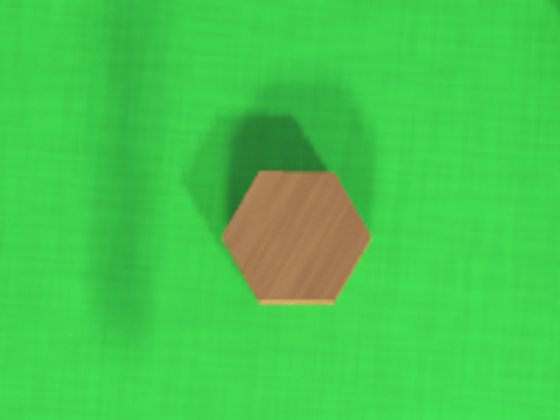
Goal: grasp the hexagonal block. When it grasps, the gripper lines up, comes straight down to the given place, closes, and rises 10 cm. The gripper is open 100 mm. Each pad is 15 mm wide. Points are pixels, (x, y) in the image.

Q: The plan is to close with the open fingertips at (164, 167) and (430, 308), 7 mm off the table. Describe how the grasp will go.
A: It's held firmly, and lifts cleanly.
